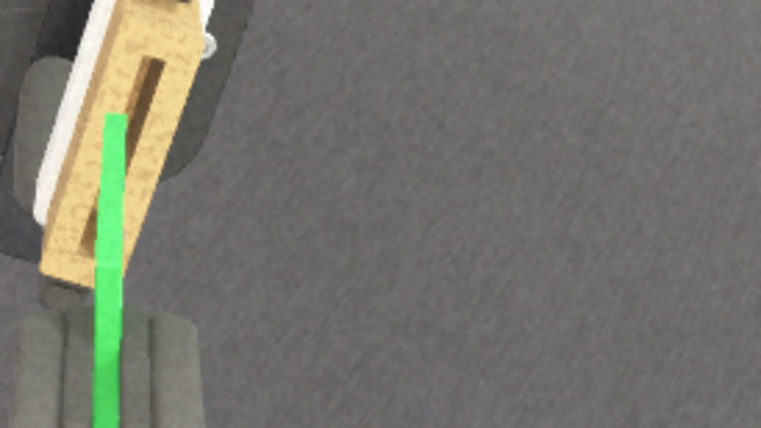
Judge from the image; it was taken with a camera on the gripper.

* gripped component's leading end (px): [113, 223]
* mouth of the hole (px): [119, 161]
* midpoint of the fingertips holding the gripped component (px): [107, 332]
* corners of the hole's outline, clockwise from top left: [143, 54], [166, 61], [97, 261], [75, 255]
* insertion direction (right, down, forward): [0.10, -0.40, 0.91]
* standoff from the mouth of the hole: 11 mm
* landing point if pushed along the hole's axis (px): [114, 177]
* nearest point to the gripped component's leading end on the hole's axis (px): [118, 205]
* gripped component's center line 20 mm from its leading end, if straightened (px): [110, 322]
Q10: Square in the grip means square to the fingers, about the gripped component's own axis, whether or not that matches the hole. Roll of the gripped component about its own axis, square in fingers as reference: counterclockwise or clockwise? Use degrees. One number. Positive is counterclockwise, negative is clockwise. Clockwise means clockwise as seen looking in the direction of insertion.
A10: 0
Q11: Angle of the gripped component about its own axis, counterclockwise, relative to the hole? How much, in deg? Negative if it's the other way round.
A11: 16
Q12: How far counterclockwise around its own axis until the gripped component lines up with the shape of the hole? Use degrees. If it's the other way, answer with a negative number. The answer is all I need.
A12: -16
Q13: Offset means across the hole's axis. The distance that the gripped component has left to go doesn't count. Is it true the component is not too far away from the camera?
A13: No
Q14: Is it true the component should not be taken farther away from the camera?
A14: Yes
